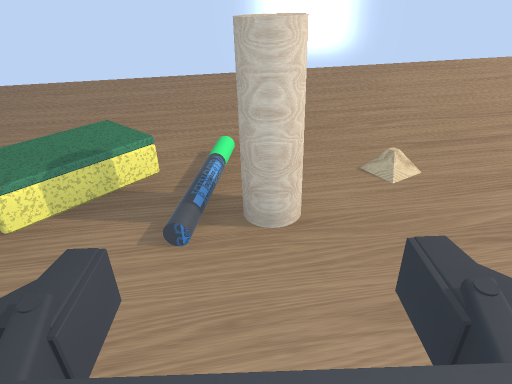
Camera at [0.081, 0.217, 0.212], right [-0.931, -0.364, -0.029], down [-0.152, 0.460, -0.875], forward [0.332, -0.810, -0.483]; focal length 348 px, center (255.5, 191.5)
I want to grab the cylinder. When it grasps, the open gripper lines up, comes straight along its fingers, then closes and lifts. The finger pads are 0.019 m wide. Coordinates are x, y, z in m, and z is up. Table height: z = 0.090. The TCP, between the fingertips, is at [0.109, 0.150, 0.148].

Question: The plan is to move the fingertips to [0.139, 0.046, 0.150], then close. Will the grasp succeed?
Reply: No
